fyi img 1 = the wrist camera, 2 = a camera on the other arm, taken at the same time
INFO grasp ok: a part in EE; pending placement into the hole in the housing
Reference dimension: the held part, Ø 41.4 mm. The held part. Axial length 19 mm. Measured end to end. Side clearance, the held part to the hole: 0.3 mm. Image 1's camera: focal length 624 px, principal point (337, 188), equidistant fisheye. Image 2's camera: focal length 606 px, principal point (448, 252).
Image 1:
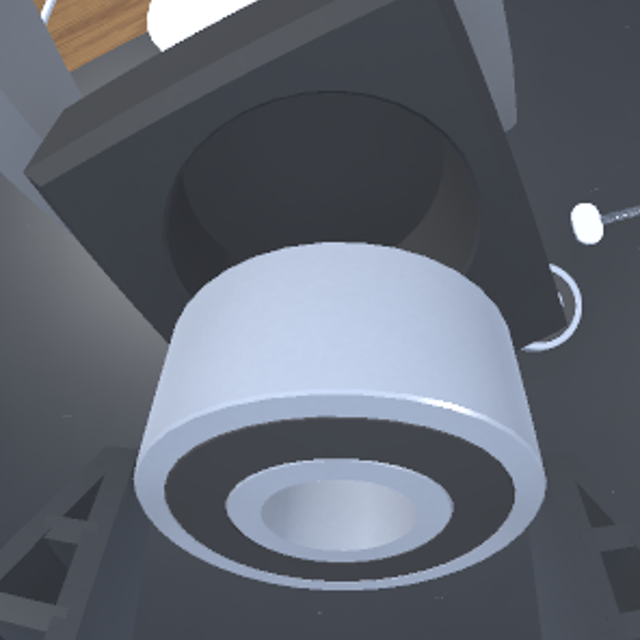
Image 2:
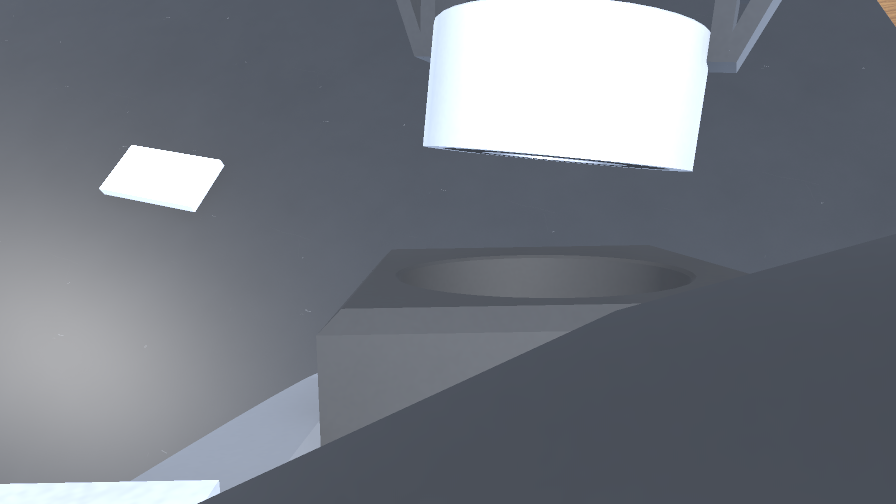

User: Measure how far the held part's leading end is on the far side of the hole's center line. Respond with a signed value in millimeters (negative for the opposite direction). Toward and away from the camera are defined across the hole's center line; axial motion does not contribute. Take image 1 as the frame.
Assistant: 8.3

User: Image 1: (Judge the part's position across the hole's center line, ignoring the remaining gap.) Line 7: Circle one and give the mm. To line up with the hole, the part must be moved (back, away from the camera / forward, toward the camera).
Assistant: Forward, toward the camera, 8.3 mm

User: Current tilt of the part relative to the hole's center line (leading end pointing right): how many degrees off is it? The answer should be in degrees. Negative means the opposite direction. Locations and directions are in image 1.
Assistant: 7

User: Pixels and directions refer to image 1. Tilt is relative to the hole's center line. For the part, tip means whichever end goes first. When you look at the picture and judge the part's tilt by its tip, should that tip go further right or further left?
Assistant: The tip should go further left.
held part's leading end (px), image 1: (341, 379)
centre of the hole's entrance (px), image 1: (325, 242)
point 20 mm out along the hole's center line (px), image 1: (341, 350)
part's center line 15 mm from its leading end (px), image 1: (339, 485)
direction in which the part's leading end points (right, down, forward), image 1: [0.02, -0.53, 0.85]
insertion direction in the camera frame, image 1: [-0.10, -0.51, 0.85]
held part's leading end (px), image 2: (553, 158)
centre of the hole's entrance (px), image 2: (540, 271)
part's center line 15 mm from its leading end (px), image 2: (564, 61)
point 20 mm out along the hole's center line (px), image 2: (540, 135)
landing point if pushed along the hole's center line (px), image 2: (552, 264)
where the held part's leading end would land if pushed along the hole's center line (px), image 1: (328, 289)

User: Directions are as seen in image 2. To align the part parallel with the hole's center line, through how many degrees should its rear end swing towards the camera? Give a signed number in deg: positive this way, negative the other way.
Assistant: -1

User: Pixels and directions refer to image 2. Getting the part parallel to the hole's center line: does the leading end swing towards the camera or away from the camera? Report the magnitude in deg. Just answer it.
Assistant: towards, 1°
